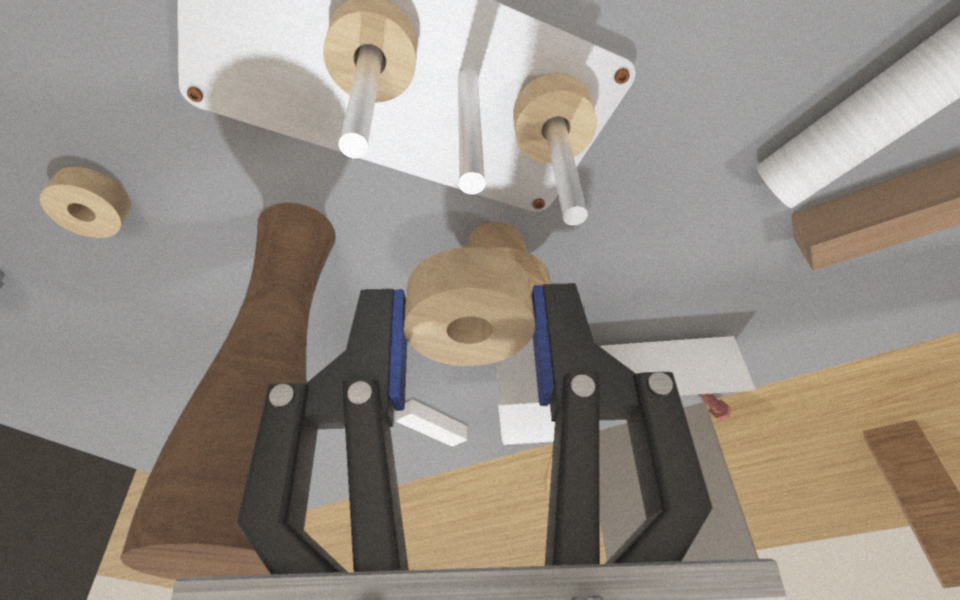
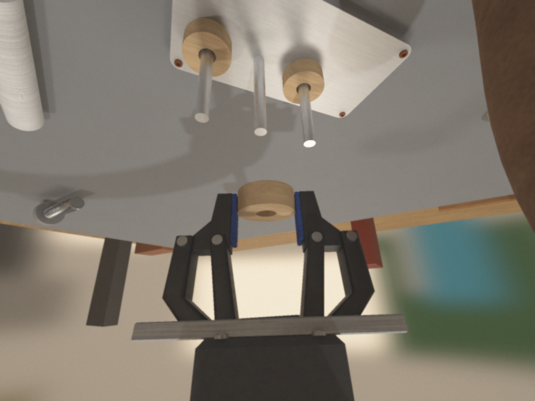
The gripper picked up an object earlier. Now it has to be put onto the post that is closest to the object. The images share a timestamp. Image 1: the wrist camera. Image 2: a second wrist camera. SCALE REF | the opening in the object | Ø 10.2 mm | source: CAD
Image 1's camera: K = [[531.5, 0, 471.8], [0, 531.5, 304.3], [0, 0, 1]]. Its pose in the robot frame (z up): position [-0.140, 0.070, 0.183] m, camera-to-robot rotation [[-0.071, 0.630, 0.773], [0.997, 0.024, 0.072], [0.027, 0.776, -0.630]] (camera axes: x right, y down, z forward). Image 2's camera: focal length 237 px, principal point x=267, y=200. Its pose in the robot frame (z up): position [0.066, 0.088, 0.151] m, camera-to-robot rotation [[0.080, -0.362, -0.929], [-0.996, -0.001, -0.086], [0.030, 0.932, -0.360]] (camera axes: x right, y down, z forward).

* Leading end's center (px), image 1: x=468, y=290
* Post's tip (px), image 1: x=472, y=183
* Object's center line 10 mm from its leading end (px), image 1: x=469, y=324
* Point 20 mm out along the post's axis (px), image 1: x=474, y=233
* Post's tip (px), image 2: x=260, y=132
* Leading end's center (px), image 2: x=265, y=192
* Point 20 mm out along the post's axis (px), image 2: x=261, y=162
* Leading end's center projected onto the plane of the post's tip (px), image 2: x=263, y=130
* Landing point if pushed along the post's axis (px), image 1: x=465, y=186

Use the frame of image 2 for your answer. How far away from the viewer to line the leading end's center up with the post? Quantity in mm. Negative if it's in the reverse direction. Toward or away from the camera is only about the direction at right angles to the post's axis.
0.9

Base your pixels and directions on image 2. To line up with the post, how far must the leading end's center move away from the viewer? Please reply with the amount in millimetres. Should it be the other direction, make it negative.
0.9

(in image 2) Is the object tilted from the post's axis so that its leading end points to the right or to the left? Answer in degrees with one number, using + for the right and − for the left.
0

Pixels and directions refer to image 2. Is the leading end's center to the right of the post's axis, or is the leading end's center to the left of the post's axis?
Right

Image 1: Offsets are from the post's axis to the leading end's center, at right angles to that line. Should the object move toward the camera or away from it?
toward

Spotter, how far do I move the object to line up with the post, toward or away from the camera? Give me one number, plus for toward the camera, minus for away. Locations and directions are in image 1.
+0.9 mm
